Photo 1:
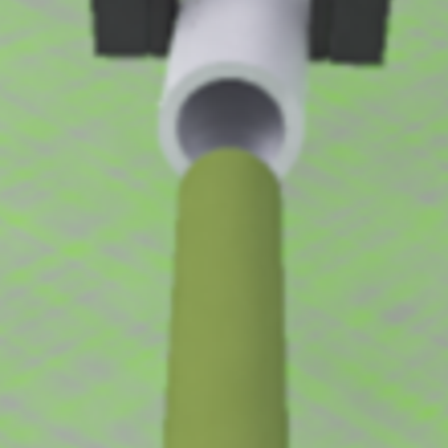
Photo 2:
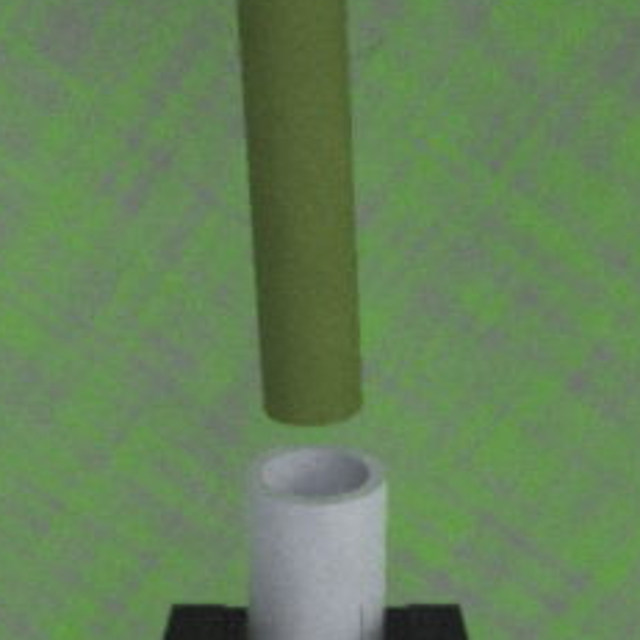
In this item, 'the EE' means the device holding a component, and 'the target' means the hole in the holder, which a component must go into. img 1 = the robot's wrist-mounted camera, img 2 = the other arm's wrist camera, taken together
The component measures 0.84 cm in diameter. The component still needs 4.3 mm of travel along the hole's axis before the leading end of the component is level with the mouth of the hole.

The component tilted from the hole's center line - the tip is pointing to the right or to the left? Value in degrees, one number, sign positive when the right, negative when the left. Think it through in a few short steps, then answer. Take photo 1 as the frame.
Tip at (229, 196)
30 mm back along its center line: (226, 376)
If it were straight, that would be at (206, 374)
The difference has a component of 20.6 px to the right
At about 14.29 px/mm, that's 20.6 / 14.29 = 1.4 mm
Its back end leans asin(1.4 / 30) = 3° that way, so its tip points to the left
Final answer: -3
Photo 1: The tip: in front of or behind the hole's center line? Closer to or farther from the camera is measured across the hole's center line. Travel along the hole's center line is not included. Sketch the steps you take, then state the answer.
Photo 1: tip at (229, 196), hole at (230, 128)
Photo 2: tip at (313, 406), hole at (315, 472)
Let g be the gap along the axis, d the offset away from photo 1's camera, and s the offset to the right in photo 1
s ≈ 0.7 mm
In photo 1 it looks 5.4 mm out along the axis: 0.39 g + 0.92 d = 5.4
In photo 2 it looks 5.7 mm out along the axis: 0.9 g + 0.44 d + 0.05 s = 5.7
Solving: g = 4.3 mm, d = 4.0 mm
Final answer: Behind
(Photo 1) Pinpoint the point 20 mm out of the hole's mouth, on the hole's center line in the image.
(216, 234)
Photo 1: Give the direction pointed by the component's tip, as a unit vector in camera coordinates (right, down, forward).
[0.02, -0.45, 0.89]
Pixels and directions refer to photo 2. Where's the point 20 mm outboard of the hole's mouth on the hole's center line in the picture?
(315, 245)
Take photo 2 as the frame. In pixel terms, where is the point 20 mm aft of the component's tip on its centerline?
(300, 178)
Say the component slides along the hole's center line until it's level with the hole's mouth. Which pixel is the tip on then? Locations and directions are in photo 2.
(313, 452)
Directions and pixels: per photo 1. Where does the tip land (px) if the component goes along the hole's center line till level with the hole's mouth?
(232, 174)
